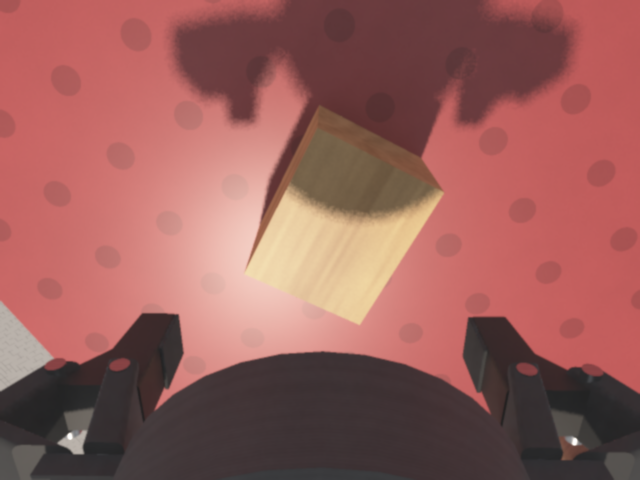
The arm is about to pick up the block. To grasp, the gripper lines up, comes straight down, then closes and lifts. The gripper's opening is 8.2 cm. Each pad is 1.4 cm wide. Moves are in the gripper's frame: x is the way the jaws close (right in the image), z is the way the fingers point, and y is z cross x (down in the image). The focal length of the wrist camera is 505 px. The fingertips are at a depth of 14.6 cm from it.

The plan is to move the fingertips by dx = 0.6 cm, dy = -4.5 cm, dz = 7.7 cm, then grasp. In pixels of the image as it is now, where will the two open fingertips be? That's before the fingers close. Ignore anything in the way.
(236, 125) and (444, 127)

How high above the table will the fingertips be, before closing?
2.1 cm

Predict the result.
It slips out as the fingers close.
